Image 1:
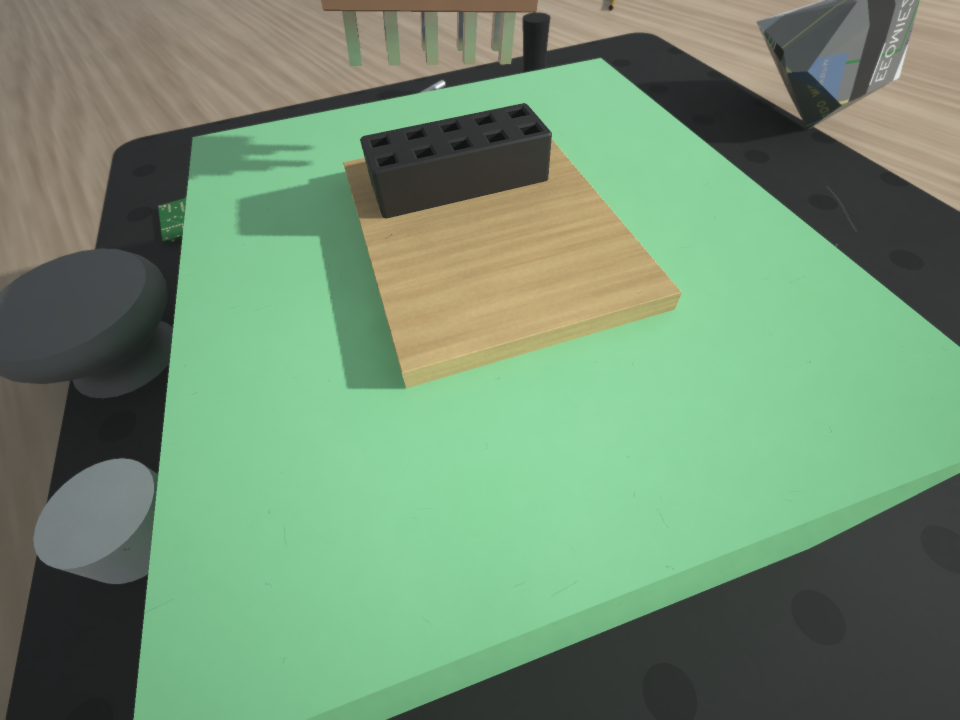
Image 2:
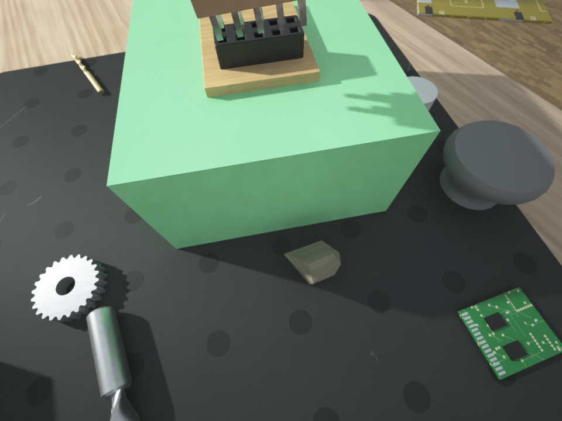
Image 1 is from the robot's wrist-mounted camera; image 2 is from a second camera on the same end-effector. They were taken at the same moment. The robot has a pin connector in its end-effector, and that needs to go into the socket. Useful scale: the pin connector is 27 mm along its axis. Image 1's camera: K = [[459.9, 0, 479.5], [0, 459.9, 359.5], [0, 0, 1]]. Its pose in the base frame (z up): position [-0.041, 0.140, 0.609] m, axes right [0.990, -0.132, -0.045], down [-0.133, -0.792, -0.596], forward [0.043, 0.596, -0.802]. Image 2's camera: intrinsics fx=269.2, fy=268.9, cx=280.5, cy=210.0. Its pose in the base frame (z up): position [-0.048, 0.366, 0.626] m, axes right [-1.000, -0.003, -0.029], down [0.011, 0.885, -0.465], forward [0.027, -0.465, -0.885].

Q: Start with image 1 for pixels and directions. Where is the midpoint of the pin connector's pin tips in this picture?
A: (429, 55)

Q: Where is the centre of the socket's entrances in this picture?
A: (454, 134)

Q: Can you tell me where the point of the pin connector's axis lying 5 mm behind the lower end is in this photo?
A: (429, 28)

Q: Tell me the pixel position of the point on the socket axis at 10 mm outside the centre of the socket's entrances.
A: (450, 84)

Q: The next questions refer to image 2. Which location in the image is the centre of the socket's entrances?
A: (257, 29)

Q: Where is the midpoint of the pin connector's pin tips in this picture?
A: (261, 25)

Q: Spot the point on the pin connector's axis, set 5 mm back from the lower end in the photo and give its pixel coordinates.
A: (258, 11)

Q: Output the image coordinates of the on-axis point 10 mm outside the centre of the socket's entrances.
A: (255, 3)

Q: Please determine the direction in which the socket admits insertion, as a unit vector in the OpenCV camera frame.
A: [0.03, 0.46, 0.89]

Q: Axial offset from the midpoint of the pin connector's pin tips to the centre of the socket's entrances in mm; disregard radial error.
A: 9.9 mm

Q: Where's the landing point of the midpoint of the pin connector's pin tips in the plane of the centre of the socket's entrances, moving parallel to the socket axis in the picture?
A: (263, 50)

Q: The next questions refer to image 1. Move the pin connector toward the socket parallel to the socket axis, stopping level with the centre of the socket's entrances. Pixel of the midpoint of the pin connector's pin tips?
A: (435, 102)

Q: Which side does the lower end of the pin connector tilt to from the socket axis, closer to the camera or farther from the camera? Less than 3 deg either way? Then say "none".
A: none

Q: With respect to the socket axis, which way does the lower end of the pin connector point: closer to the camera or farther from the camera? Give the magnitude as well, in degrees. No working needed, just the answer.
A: 1 deg closer

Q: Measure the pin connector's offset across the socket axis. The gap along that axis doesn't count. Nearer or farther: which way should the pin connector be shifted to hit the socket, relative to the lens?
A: Nearer

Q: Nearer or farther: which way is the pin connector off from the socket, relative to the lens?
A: Farther

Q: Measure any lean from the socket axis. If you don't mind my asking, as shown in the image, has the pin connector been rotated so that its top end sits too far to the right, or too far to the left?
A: Its top end sits 6° too far to the right.

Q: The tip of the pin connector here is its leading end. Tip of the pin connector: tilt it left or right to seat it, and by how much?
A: Right by 6°

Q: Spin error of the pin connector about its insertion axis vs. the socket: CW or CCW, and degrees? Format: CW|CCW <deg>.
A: CW 7

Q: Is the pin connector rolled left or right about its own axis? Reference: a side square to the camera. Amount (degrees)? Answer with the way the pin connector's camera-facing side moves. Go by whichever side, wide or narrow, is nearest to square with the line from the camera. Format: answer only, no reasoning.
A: 6 deg right
